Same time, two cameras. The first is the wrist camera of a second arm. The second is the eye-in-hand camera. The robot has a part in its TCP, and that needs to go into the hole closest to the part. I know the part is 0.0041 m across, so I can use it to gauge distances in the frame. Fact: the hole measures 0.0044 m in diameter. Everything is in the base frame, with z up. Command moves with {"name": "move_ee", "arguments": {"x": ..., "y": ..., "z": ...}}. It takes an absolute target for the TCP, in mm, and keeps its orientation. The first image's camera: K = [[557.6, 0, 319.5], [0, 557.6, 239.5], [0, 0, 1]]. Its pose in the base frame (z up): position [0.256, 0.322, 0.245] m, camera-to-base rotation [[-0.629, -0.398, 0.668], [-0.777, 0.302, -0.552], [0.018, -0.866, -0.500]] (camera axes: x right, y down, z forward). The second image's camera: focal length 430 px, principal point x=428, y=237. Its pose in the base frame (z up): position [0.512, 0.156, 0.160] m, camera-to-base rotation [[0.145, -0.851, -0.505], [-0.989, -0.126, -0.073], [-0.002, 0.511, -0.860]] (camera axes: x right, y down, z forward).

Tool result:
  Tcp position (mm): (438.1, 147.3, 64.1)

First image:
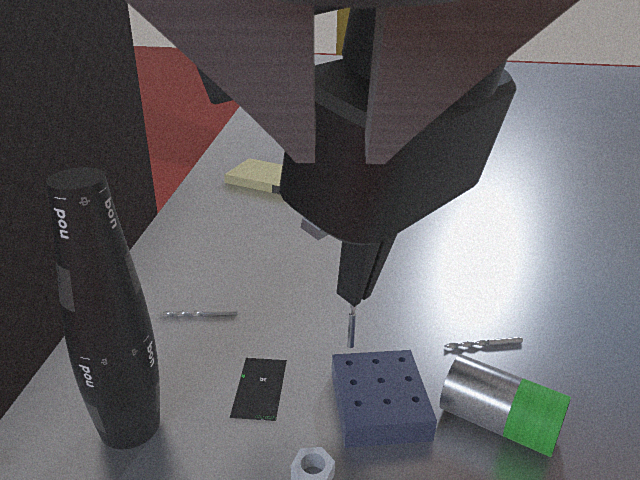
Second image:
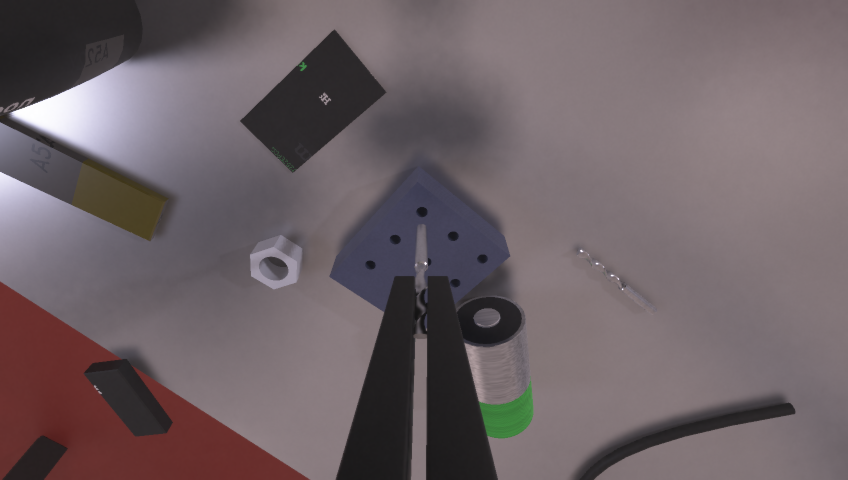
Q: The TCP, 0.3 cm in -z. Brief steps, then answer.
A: Now at (438.1, 147.3, 64.1)
Move by (0.0, 0.0, -3.0)
x: 438.1 + 0.0 = 438.1
y: 147.3 + 0.0 = 147.3
z: 64.1 - 3.0 = 61.1
Answer: {"name": "move_ee", "arguments": {"x": 438.1, "y": 147.3, "z": 61.1}}
